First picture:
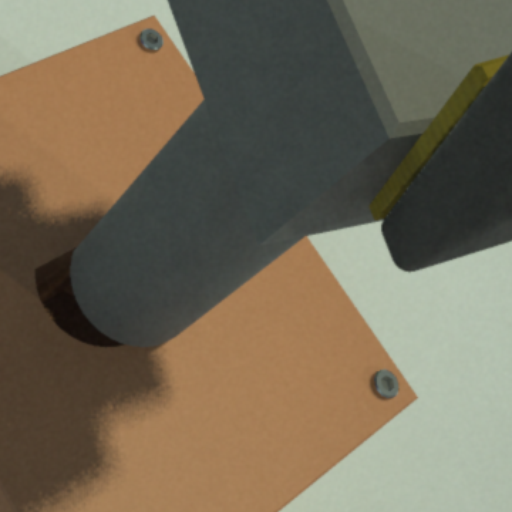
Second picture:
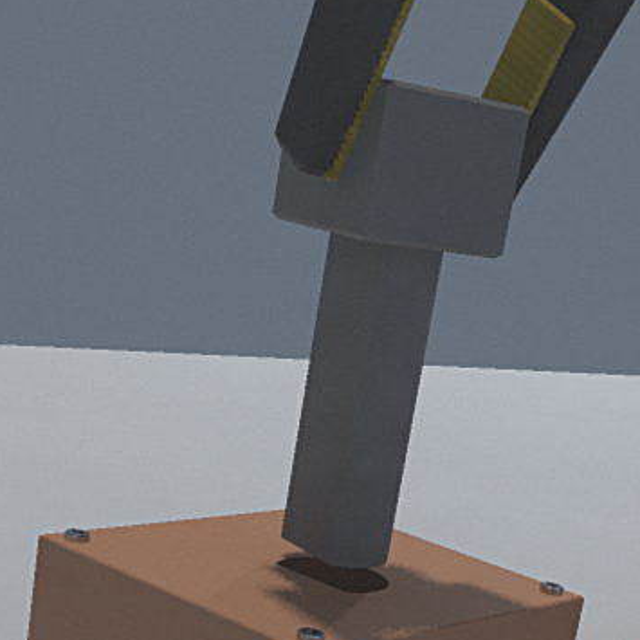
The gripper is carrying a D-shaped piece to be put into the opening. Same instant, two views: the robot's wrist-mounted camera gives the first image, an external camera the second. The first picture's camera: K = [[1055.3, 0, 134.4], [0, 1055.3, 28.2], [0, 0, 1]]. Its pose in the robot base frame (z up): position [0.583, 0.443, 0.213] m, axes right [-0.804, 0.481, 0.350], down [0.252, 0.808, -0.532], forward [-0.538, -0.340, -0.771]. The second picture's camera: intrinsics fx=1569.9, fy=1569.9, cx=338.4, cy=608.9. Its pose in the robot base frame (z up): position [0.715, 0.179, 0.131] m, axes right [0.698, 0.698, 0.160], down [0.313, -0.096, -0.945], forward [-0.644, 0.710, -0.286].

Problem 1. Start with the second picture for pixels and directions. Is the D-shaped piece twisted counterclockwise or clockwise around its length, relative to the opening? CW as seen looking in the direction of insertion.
Clockwise
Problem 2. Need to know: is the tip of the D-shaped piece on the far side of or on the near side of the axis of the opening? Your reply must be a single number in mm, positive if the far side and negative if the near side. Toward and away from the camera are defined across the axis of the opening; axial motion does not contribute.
5.1
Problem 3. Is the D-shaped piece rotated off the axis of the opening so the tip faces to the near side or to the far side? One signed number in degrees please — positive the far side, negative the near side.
0
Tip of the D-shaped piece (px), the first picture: (135, 278)
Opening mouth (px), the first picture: (101, 278)
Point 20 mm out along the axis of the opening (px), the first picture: (141, 235)
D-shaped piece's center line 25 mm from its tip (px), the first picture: (192, 223)
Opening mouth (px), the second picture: (331, 574)
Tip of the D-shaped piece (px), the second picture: (331, 550)
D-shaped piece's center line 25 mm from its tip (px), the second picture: (351, 435)
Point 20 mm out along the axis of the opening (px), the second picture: (347, 482)
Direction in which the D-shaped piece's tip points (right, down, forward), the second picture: [-0.17, 0.95, 0.28]
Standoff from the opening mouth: 3.7 mm
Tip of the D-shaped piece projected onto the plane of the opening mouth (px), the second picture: (328, 567)
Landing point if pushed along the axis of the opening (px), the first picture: (128, 285)
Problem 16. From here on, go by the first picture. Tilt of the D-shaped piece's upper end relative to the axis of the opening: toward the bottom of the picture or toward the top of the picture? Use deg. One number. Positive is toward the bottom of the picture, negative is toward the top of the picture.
0
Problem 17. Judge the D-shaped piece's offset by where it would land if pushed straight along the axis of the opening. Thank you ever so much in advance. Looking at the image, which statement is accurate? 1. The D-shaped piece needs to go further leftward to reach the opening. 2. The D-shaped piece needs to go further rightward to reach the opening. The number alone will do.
1
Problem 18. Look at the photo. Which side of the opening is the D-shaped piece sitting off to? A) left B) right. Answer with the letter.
B
